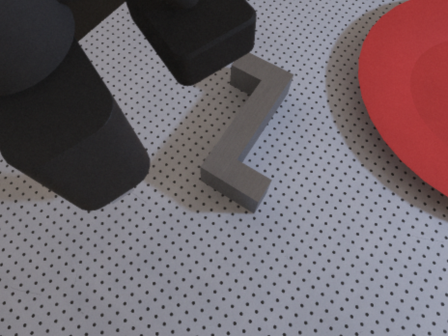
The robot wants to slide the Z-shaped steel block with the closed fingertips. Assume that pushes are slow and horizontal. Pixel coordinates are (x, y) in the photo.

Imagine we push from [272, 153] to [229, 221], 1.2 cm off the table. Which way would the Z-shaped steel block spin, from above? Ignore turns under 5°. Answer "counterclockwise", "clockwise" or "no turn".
clockwise
